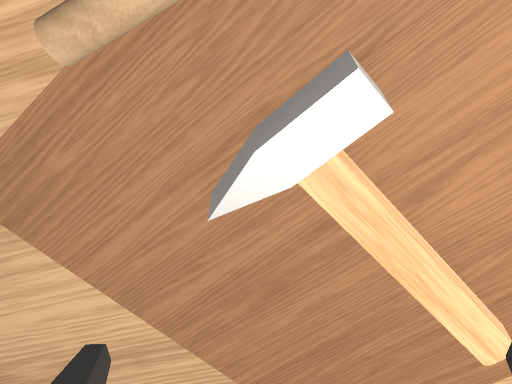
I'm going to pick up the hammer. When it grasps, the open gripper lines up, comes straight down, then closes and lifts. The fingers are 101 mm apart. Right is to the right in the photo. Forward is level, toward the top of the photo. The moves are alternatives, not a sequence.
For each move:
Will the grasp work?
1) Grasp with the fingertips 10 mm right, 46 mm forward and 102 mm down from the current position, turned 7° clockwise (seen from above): No.
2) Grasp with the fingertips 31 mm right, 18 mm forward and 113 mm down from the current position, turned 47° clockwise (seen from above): Yes.
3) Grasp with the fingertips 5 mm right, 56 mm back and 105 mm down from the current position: No.
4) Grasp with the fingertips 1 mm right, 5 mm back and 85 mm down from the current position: No.
